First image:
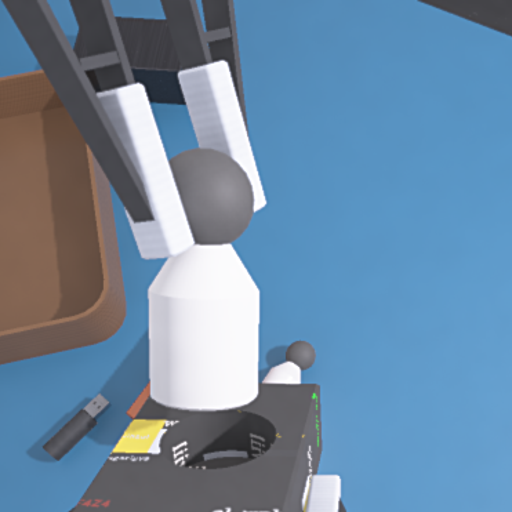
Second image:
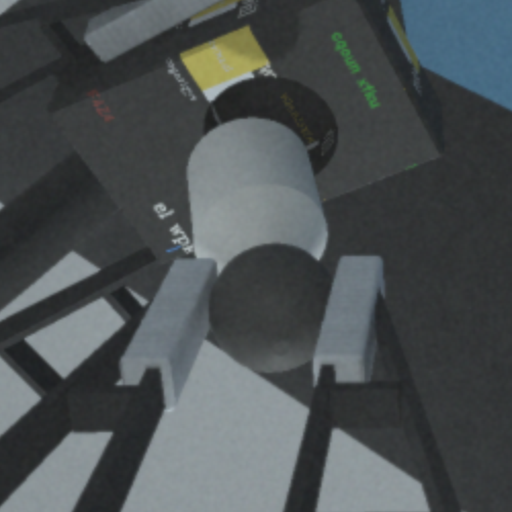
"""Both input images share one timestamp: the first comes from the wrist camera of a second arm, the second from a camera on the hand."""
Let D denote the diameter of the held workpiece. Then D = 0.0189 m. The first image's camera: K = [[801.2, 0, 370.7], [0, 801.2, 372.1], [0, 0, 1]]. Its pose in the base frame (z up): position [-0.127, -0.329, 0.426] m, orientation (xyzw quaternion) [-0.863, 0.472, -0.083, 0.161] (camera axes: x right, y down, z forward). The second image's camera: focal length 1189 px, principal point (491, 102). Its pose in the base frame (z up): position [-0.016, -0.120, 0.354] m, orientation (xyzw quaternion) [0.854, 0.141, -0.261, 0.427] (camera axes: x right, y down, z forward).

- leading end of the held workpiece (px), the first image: (204, 395)
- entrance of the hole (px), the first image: (218, 437)
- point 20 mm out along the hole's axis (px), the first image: (208, 340)
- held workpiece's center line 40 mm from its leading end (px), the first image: (204, 168)
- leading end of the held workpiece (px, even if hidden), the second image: (248, 168)
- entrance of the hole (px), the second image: (271, 133)
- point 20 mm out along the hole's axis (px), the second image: (259, 206)
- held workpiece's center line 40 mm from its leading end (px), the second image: (278, 331)
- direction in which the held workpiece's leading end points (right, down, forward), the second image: [-0.27, -0.48, 0.84]
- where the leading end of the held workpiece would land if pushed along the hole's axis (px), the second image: (255, 133)
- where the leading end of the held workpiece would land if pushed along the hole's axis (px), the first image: (209, 443)
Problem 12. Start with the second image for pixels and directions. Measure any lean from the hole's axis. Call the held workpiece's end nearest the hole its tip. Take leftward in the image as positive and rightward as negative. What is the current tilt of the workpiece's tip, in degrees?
11°
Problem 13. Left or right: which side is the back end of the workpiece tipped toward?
Right
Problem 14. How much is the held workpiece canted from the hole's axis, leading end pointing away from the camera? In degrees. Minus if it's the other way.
+5
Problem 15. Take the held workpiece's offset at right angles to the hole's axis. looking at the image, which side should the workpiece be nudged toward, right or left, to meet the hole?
right
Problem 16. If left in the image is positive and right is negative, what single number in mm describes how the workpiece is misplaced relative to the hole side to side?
+2.5 mm
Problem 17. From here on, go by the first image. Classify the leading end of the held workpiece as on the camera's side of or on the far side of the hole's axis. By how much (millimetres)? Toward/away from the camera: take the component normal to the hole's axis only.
camera's side, 1.9 mm
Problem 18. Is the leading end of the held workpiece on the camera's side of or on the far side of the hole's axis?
camera's side
